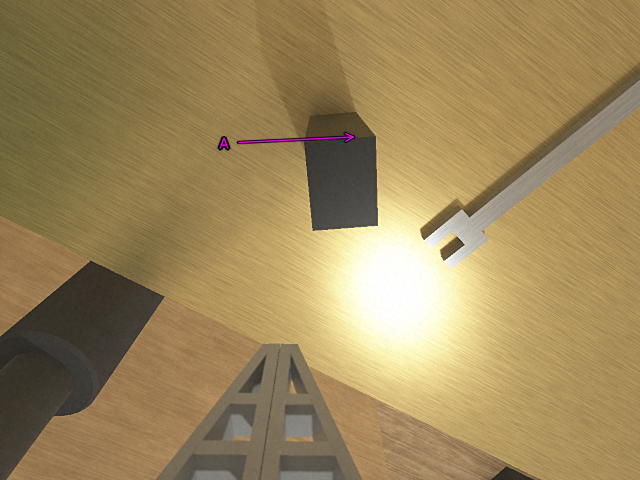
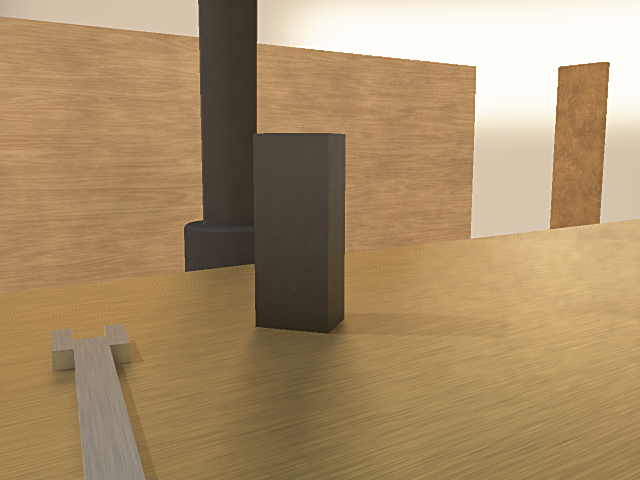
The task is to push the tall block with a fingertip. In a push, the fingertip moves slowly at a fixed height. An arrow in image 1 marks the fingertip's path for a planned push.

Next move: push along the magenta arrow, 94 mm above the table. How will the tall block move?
It starts to tip over.

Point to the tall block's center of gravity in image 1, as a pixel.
[338, 161]
